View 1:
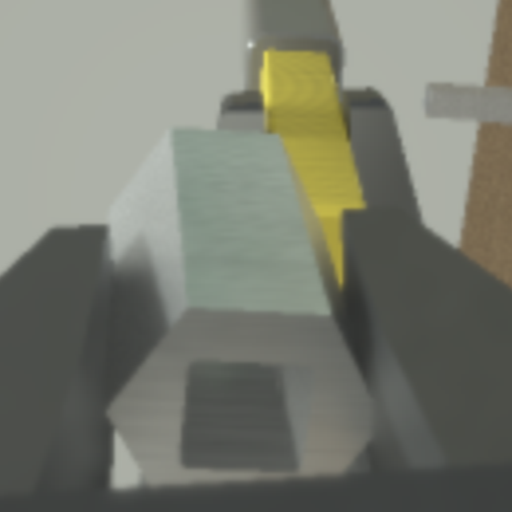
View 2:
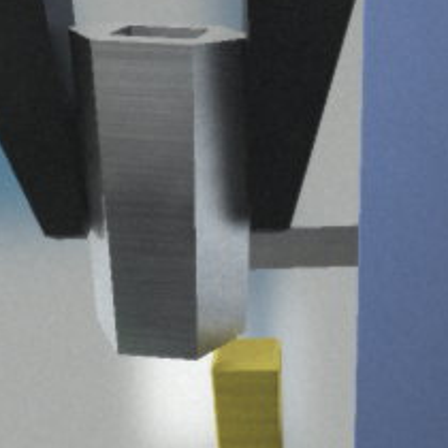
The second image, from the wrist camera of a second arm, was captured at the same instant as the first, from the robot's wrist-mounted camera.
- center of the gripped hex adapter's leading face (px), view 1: [215, 215]
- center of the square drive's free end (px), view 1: [318, 250]
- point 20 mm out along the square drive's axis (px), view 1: [331, 339]
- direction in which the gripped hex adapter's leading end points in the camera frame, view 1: [-0.08, -0.41, 0.91]
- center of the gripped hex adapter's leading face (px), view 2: [171, 327]
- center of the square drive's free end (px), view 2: [246, 349]
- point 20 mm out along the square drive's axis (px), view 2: [238, 204]
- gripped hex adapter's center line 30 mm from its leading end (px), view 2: [163, 103]
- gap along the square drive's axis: 1.6 mm
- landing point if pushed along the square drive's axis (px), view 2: [172, 338]
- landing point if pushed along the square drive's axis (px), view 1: [215, 209]
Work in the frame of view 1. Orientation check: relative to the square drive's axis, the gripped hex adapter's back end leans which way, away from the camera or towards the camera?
away
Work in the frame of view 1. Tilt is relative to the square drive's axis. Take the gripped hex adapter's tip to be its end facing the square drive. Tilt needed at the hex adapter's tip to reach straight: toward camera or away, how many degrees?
Away, 3°
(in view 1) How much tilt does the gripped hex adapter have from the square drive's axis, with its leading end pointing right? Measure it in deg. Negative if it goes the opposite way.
-4
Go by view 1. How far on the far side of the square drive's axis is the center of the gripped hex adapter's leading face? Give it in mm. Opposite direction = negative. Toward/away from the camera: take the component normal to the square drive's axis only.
-5.4
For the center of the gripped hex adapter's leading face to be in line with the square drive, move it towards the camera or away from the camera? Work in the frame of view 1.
away
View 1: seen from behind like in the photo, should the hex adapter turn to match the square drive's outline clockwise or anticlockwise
anticlockwise
